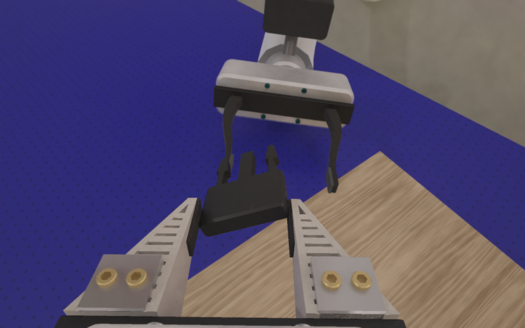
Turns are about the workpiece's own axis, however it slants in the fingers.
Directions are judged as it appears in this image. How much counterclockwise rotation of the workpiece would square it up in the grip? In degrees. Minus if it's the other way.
-19
